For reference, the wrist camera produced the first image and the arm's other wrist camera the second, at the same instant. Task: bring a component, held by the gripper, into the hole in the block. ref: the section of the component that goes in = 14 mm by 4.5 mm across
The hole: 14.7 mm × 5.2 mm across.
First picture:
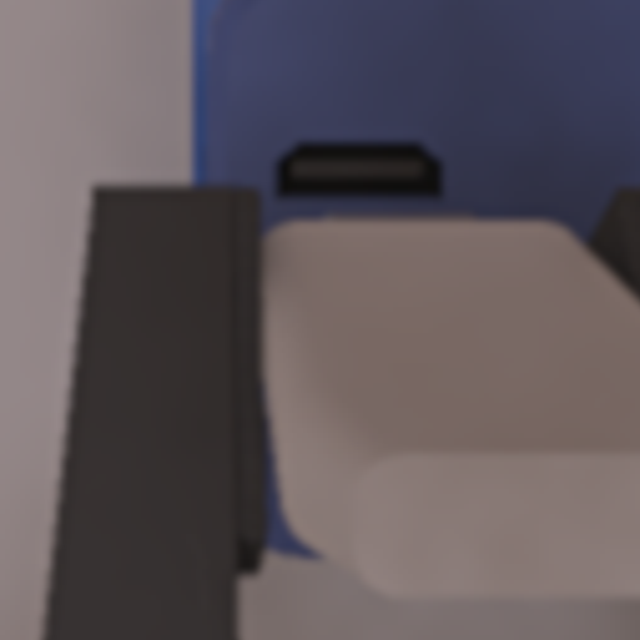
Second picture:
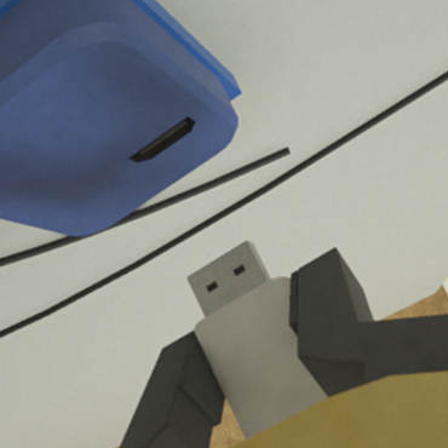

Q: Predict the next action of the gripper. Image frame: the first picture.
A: It's lined up and straight, so guide it straight in.
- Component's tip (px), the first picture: (399, 245)
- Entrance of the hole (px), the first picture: (358, 169)
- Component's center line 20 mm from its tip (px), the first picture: (445, 333)
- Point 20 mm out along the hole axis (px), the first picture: (387, 224)
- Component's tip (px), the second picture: (221, 259)
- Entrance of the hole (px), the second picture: (164, 141)
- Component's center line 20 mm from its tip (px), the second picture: (266, 354)
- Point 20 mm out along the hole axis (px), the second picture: (207, 230)
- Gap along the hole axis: 26.3 mm
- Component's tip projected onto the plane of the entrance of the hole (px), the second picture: (164, 141)
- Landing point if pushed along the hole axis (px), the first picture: (358, 169)
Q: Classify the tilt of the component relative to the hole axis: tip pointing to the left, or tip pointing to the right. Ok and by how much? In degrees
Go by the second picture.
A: 0°
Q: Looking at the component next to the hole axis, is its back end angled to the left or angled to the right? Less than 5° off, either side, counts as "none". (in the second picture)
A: none
